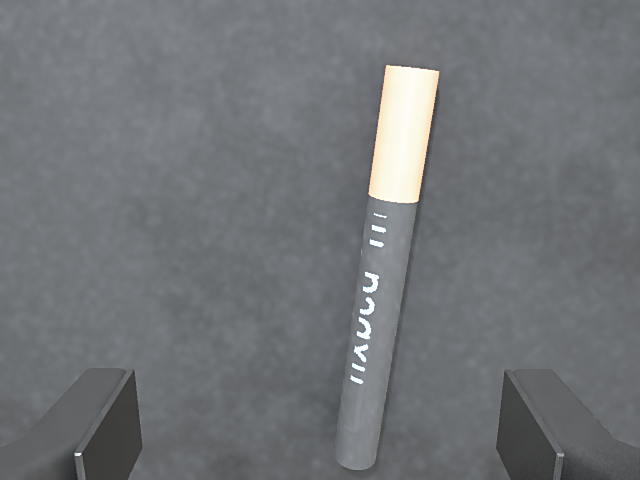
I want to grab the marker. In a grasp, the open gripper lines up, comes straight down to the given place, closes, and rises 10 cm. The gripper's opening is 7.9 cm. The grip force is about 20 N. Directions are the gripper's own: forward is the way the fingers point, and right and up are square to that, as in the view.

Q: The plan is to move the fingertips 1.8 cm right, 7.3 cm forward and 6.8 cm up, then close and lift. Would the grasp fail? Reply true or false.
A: false

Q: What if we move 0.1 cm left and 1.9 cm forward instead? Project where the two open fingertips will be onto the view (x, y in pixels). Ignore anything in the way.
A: (156, 365) and (470, 365)

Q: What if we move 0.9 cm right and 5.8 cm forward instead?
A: (224, 304) and (473, 304)

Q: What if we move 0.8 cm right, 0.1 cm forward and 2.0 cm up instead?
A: (169, 321) and (543, 322)

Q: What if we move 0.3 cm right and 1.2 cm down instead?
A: (155, 453) and (506, 454)

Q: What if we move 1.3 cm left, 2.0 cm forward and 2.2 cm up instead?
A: (103, 282) and (430, 283)

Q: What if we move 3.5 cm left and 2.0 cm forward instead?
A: (26, 363) and (338, 363)

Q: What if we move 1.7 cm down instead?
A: (145, 473) and (492, 474)
